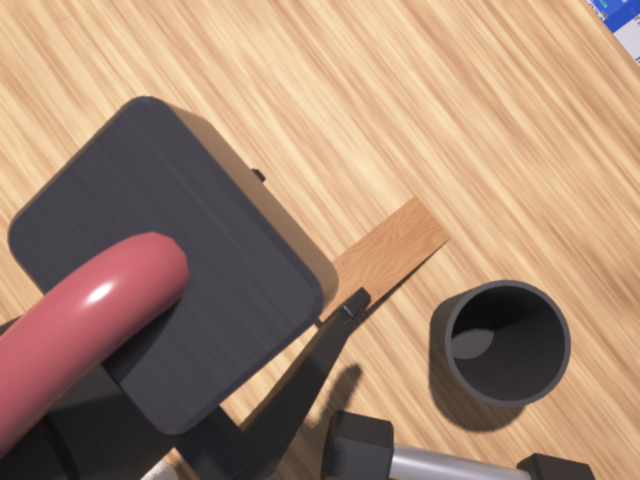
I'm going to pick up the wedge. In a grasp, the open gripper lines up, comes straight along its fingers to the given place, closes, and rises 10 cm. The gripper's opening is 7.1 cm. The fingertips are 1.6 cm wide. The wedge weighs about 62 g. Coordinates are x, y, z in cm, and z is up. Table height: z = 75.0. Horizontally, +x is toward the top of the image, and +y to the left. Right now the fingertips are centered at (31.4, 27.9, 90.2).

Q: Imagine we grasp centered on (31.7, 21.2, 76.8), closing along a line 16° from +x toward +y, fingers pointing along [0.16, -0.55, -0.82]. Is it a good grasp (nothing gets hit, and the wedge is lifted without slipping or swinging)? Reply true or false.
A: false
